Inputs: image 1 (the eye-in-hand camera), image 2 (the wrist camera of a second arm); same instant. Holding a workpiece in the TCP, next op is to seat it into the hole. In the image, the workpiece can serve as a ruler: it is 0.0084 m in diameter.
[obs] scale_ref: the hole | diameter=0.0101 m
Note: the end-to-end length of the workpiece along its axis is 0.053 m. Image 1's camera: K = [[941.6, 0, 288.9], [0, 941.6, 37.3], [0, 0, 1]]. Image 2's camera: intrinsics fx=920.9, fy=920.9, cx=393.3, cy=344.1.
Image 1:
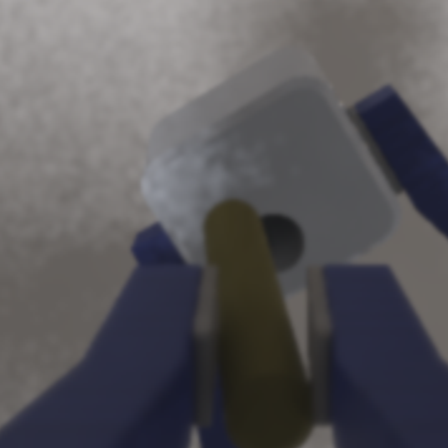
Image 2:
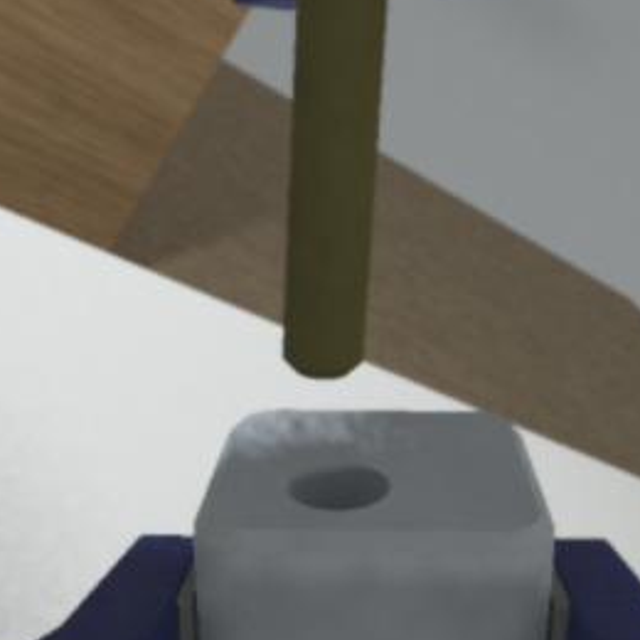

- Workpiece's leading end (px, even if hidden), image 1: (231, 223)
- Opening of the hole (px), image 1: (272, 244)
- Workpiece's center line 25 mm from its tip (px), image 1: (246, 295)
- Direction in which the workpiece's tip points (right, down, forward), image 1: [-0.13, -0.15, 0.98]
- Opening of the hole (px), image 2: (338, 485)
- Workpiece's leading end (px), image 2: (321, 371)
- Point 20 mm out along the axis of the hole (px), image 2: (338, 284)
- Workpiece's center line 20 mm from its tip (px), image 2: (332, 177)
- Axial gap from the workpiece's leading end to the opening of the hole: 8.3 mm
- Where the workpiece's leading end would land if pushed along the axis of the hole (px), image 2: (322, 445)
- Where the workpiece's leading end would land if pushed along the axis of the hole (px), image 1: (229, 202)
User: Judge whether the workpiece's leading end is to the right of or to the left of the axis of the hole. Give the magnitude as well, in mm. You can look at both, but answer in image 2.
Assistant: Left, 1.6 mm
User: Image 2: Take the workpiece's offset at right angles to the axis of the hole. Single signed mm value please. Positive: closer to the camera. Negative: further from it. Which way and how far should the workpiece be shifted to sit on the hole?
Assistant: 9.5
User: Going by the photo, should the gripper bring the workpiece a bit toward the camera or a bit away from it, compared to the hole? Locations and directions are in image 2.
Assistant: A bit toward the camera, 9.5 mm.
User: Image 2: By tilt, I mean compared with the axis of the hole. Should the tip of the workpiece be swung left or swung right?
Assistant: It should be swung right.
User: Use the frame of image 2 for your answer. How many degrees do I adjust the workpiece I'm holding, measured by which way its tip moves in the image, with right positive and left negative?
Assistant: 3°
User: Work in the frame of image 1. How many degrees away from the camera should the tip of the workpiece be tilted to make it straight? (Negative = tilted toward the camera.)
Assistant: -3°
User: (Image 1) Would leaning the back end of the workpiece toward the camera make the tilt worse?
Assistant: Yes
